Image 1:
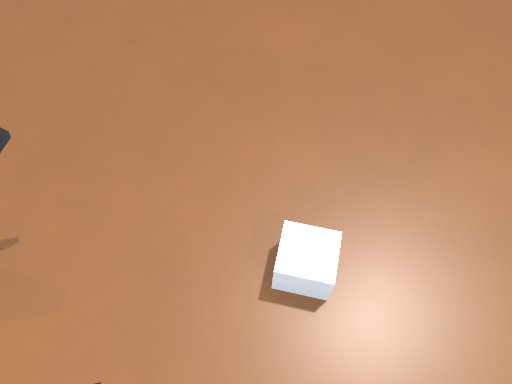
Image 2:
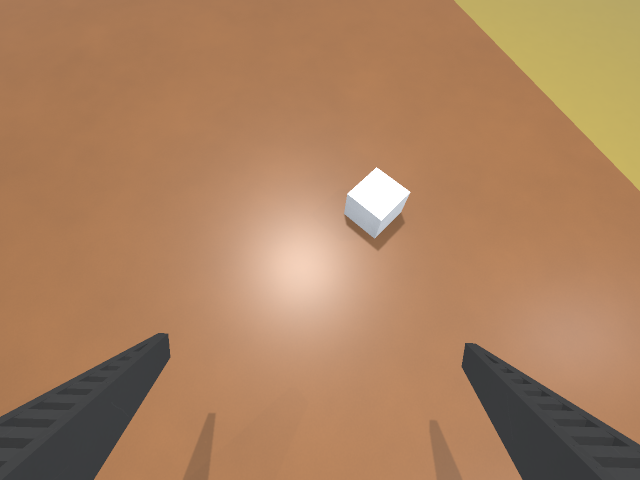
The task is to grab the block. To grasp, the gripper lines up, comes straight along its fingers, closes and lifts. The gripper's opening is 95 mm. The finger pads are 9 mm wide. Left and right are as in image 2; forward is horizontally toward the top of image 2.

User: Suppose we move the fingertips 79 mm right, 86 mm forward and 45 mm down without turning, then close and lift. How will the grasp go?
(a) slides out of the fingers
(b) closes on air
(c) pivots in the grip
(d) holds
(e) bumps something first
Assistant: e
